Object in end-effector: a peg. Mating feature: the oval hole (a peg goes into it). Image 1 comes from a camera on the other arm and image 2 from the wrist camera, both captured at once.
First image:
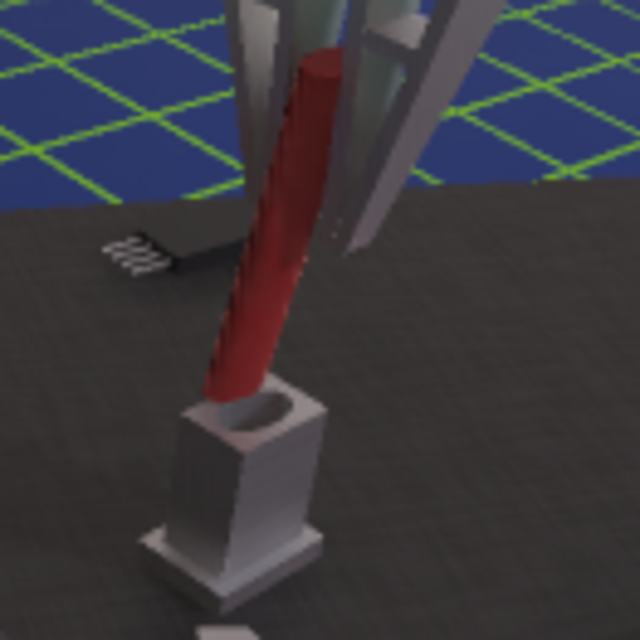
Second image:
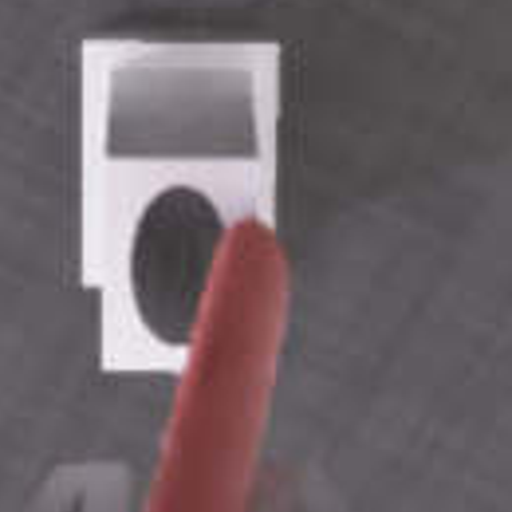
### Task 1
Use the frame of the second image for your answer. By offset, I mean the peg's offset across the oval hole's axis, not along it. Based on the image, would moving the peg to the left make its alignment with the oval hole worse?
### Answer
No
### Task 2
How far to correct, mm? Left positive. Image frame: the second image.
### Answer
4.6 mm
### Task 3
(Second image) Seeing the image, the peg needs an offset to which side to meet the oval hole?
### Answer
The left
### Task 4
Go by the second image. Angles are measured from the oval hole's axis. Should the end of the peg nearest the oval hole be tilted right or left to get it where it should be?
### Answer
left
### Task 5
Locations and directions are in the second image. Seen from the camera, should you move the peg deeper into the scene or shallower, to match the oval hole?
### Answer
Shallower
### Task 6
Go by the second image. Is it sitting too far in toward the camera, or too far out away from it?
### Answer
Too far out away from it
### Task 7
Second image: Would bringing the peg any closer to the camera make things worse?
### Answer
No
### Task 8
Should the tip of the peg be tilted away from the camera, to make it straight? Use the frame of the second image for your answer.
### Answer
Yes
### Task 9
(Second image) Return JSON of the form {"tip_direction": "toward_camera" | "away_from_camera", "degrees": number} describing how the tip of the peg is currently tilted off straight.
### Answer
{"tip_direction": "toward_camera", "degrees": 2}
